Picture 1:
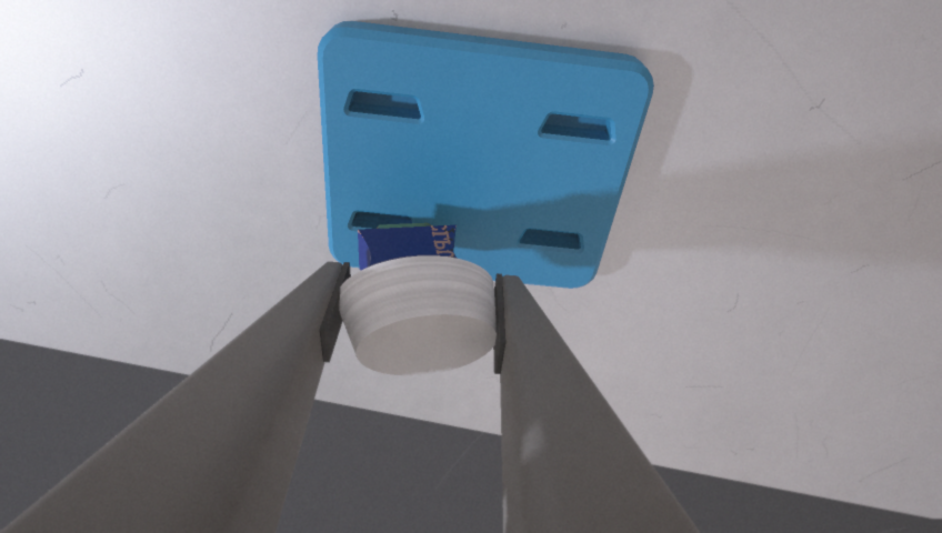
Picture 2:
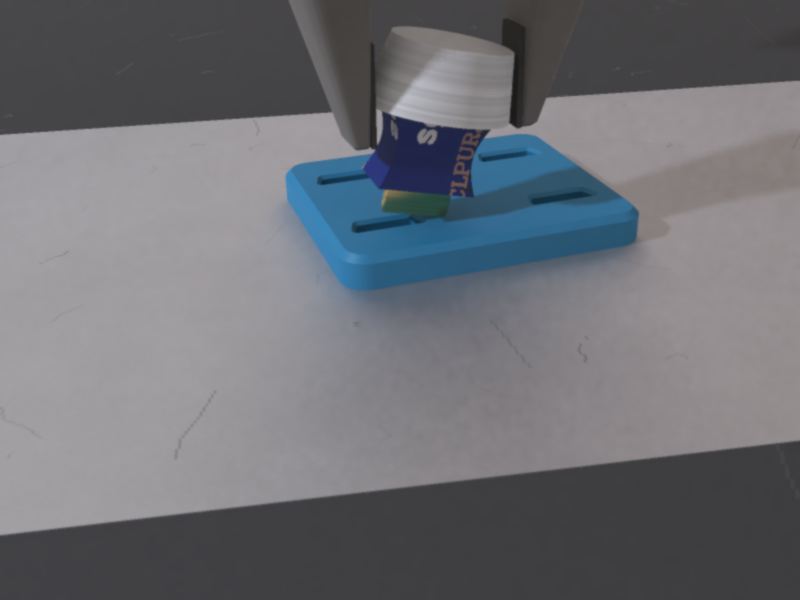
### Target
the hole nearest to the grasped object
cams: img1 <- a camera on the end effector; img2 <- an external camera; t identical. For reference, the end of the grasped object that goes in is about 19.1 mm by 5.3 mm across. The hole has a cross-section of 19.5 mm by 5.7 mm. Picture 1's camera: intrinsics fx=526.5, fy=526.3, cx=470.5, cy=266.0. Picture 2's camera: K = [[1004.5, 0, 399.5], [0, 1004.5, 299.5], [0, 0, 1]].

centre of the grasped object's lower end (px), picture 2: (410, 210)
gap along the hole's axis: 0.24 cm
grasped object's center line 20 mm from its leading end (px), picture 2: (428, 141)
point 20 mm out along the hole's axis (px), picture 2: (385, 152)

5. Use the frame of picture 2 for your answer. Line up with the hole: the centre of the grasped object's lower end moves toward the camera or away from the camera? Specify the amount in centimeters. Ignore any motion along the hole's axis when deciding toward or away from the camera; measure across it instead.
0.19 cm toward

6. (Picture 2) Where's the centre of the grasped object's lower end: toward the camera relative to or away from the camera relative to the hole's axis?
away
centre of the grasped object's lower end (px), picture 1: (403, 230)
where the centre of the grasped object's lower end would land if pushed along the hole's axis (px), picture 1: (404, 226)
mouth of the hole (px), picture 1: (382, 223)
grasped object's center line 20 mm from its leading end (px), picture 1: (413, 273)
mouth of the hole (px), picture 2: (387, 222)
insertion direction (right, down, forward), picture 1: [0.02, -0.59, 0.81]

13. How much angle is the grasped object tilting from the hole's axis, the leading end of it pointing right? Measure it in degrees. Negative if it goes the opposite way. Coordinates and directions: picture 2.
-14

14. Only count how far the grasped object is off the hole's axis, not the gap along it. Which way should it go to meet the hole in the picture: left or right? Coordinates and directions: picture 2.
Left

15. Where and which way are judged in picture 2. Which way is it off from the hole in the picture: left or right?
Right

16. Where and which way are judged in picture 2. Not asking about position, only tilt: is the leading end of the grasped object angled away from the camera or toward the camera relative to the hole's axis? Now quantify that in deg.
2° toward

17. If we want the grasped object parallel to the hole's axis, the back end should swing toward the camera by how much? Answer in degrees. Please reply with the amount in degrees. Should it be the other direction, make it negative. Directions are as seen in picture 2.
+2
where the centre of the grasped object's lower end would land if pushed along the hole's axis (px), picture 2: (411, 218)

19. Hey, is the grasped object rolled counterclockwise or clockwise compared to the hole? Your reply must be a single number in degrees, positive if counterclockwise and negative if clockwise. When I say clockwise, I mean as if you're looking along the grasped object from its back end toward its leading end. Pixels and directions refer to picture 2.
+1
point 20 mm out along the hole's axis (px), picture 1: (371, 261)
